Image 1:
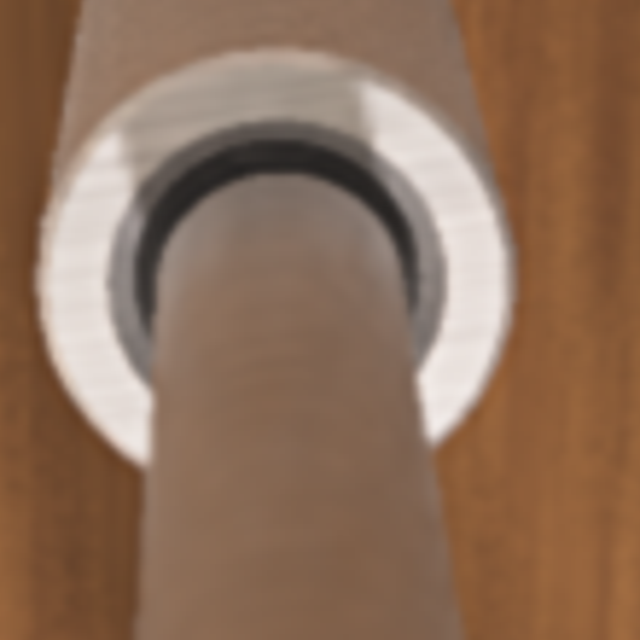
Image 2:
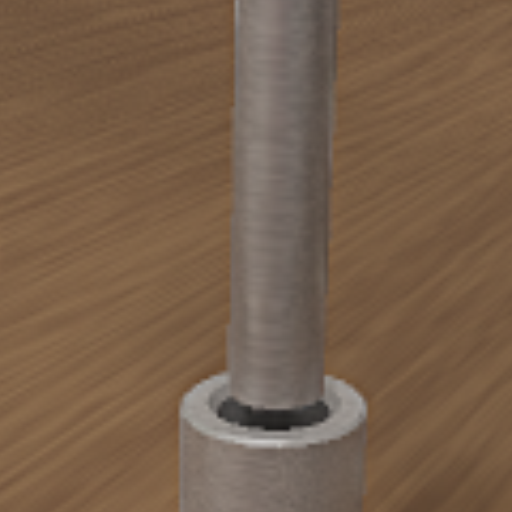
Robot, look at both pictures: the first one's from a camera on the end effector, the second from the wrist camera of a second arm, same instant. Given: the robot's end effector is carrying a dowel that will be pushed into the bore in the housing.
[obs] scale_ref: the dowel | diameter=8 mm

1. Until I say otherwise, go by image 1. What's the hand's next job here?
It's lined up and straight, so slide it straight in.
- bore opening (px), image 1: [277, 285]
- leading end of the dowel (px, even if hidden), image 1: [279, 284]
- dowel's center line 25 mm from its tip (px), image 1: [294, 553]
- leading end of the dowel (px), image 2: [275, 399]
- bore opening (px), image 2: [274, 401]
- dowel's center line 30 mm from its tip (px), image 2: [286, 47]
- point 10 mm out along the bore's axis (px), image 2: [276, 290]
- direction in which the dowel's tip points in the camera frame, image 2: [-0.05, 0.95, 0.31]
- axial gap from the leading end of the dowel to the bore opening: 0 mm
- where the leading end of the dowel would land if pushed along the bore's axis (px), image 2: [275, 401]
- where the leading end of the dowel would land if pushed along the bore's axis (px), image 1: [279, 283]
